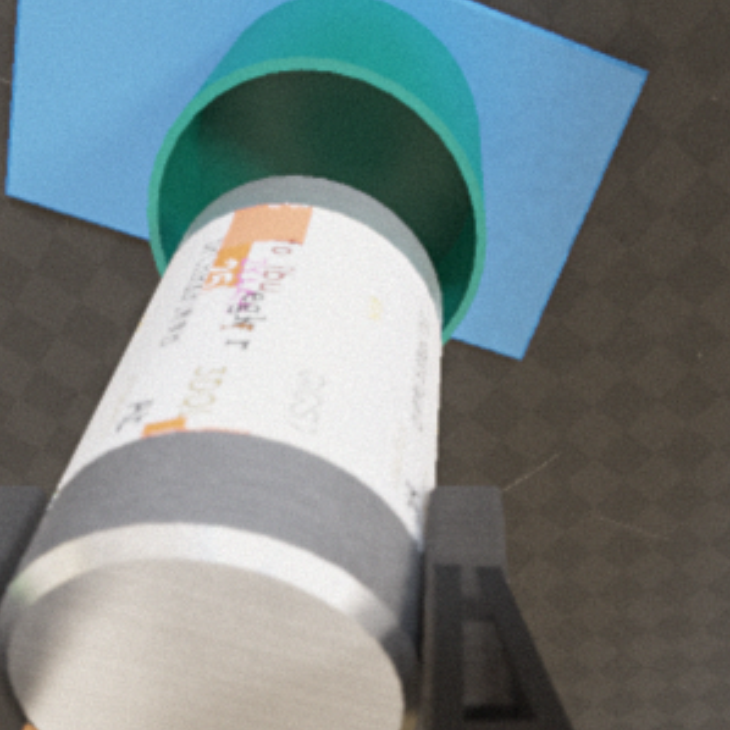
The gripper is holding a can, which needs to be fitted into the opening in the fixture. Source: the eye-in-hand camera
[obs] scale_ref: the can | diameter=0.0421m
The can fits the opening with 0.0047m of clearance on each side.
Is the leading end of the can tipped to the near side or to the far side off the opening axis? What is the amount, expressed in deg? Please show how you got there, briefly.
Leading end at (309, 303)
50 mm back along its center line: (258, 503)
If it were straight, that would be at (261, 485)
The difference has a component of 18.5 px to the far side
At about 6.61 px/mm, that's 18.5 / 6.61 = 2.8 mm
Its back end leans asin(2.8 / 50) = 3° that way, so its leading end points to the near side
Final answer: near side, 3°
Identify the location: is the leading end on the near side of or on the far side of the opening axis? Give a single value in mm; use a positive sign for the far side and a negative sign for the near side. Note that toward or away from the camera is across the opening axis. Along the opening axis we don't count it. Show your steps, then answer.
Leading end at (309, 303), opening at (318, 241)
Gap along the axis ≈ 9.6 mm
Pushed straight in, it lands at (316, 277)
Its miss has a component of 35.5 px to the far side
Scale that way ≈ 5.73 px/mm
Offset = 35.5 / 5.73 = 6.2 mm
Final answer: +6.2
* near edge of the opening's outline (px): (361, 79)
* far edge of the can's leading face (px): (283, 398)
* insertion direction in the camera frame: [0.01, -0.63, 0.78]
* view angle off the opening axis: 23°
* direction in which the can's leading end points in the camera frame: [0.02, -0.67, 0.74]
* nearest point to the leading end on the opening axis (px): (311, 265)
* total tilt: 3°
